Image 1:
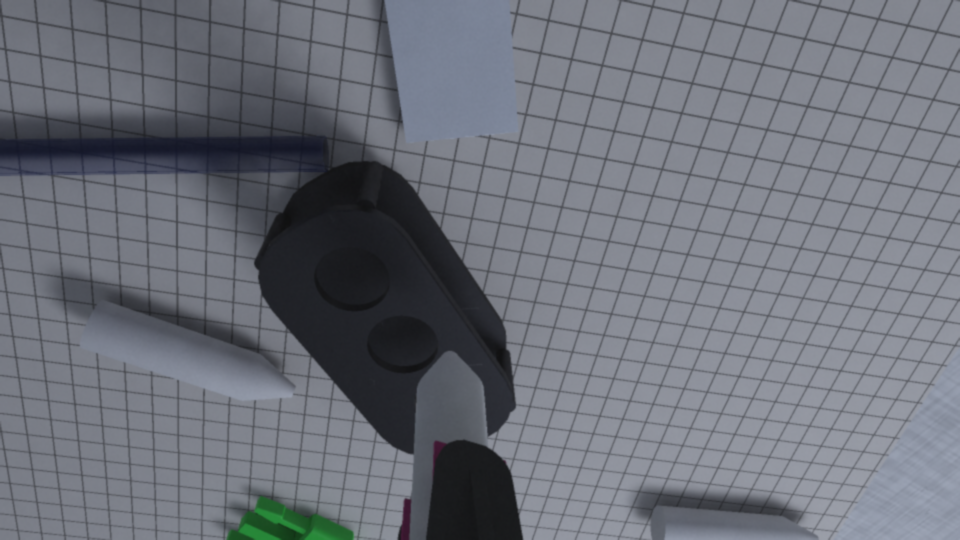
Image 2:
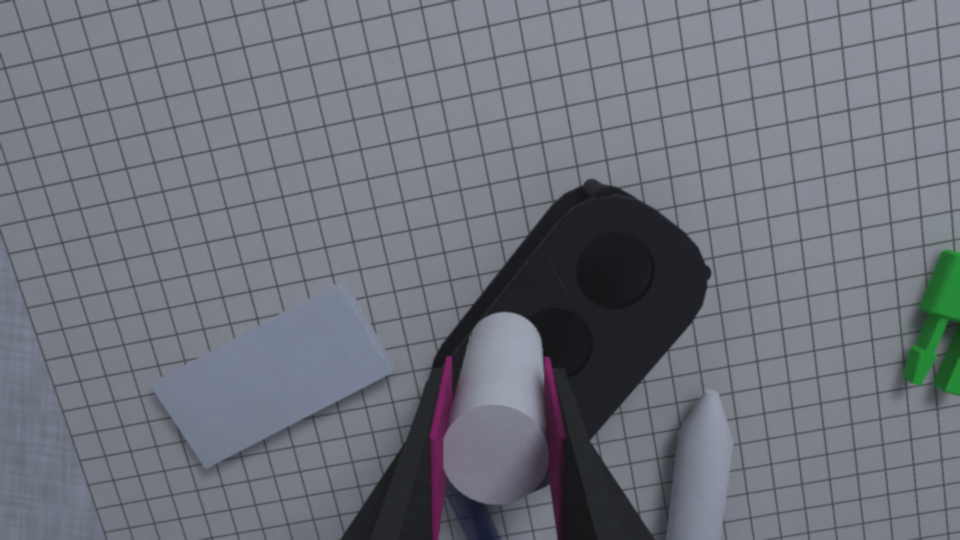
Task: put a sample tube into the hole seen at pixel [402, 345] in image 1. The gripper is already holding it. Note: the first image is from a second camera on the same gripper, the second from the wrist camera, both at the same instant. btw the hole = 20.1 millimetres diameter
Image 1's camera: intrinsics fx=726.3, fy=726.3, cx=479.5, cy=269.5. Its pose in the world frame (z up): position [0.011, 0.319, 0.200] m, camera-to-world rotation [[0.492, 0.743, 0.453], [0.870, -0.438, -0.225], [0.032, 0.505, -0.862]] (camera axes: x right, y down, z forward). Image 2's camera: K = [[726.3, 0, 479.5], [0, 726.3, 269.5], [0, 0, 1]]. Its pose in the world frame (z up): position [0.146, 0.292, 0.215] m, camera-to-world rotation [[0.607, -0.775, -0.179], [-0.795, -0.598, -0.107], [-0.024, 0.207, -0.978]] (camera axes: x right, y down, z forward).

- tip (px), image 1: (449, 357)
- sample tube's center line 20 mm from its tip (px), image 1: (450, 407)
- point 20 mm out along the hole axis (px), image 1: (398, 391)
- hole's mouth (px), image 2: (554, 344)
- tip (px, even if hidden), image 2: (506, 328)
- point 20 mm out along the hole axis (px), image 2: (560, 371)
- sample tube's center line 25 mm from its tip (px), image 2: (503, 364)
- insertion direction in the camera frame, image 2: [0.02, -0.21, 0.98]
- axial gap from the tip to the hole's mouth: 16.7 mm
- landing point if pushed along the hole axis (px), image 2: (506, 310)
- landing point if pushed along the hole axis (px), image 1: (450, 320)

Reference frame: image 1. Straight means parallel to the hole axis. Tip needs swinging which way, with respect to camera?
Toward the camera.

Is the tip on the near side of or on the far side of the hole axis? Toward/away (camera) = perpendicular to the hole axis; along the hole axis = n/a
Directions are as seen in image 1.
near side
